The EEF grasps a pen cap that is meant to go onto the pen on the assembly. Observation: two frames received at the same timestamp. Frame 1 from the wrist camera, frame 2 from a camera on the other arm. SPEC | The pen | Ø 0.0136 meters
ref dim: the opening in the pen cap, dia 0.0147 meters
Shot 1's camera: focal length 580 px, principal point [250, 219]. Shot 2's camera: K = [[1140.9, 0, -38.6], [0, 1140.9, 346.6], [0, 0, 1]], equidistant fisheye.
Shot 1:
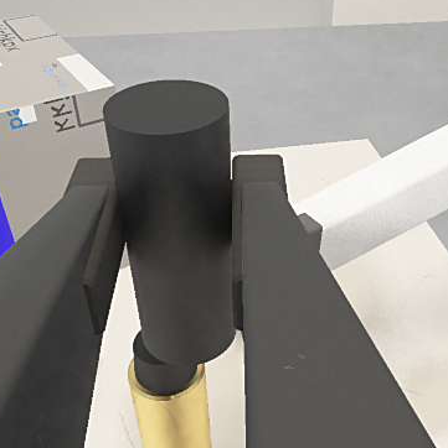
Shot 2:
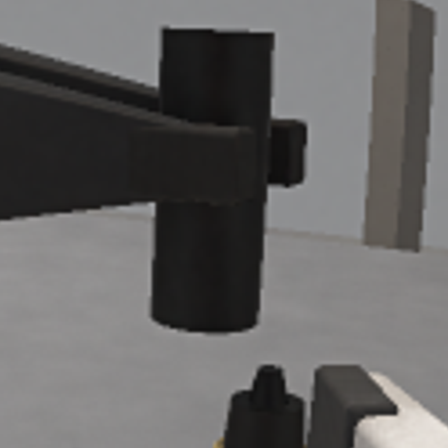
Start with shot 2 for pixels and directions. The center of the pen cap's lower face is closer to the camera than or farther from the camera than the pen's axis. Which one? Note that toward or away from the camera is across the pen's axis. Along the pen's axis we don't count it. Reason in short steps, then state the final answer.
Shot 2: leading end at [204, 319], pen at [270, 368]
Shot 1: leading end at [189, 329], pen at [159, 323]
Let g be the gap along the axis, d the offset away from shot 2's camera, and s the offset to the right in shot 2
s ≈ -11.2 mm
In shot 2 it looks 6.7 mm out along the axis: 0.96 g + 0.28 d + 0.01 s = 6.7
In shot 1 it looks 5.2 mm across the axis (right is positive): -0.99 d - 0.12 s = 5.2
Solving: g = 8.2 mm, d = -3.9 mm
=> closer
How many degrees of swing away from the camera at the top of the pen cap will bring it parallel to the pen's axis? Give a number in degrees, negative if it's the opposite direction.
0
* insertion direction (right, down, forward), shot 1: [0.01, 0.80, 0.60]
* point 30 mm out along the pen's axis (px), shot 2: [284, 182]
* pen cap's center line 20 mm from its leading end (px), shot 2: [211, 192]
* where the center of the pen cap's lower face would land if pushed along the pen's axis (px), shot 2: [200, 370]
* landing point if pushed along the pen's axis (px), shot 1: [193, 359]
